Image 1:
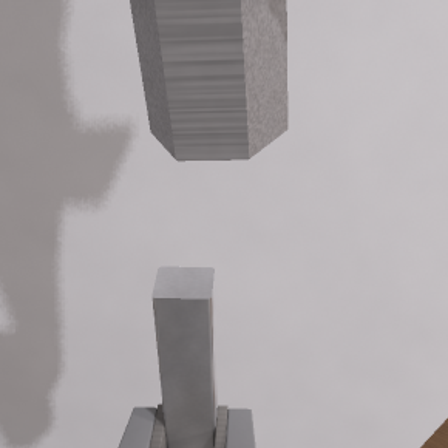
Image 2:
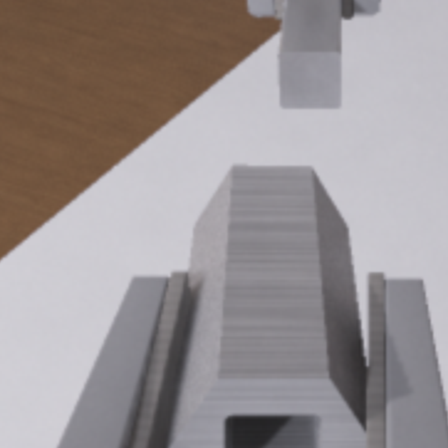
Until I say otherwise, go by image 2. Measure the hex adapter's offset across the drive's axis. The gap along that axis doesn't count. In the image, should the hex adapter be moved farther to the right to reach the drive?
Yes
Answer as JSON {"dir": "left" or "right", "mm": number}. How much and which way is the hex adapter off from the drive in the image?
{"dir": "left", "mm": 4.1}
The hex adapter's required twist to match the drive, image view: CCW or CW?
CCW
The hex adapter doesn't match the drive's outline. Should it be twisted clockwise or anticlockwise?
anticlockwise
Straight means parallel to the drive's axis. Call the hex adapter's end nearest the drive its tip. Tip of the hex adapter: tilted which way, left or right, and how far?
3° to the left
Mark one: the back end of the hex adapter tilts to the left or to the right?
right
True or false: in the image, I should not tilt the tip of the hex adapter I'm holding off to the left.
True
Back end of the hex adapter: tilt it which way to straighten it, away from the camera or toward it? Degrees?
Away from the camera, 5°
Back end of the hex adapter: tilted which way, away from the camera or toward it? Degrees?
Toward the camera, 5°
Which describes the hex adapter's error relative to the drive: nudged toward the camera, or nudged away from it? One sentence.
It's nudged away from the camera.
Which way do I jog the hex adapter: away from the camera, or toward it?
toward
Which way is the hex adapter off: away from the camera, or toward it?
away
